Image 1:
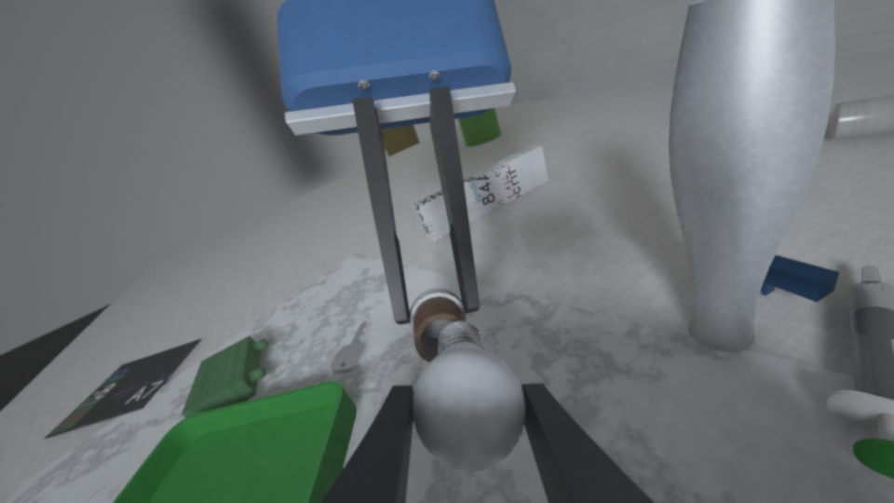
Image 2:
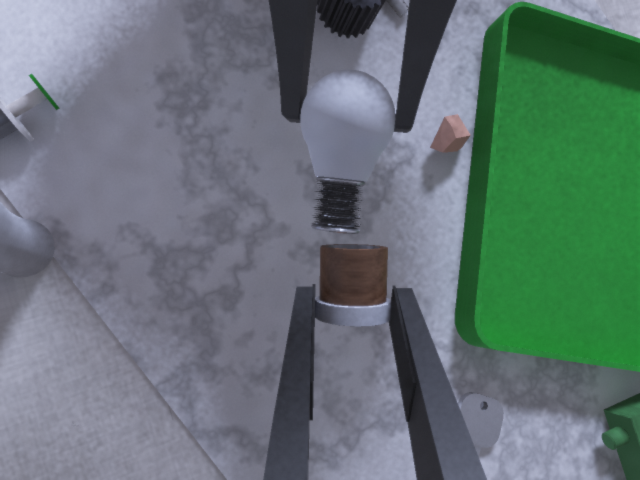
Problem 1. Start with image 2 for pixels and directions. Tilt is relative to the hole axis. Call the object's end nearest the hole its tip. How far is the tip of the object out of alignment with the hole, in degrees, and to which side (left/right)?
5 degrees, left
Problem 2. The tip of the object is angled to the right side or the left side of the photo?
It is angled to the left side.
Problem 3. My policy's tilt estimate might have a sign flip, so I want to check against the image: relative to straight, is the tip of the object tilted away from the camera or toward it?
The tip is tilted away from the camera.
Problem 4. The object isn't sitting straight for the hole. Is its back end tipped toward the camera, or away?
Toward
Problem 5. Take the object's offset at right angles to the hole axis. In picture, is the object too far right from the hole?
No
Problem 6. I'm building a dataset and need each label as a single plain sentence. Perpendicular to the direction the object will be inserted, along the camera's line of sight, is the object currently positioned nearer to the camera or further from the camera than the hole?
It is positioned nearer to the camera.
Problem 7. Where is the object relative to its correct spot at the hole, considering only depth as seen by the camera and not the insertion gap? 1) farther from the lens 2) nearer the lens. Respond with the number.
2
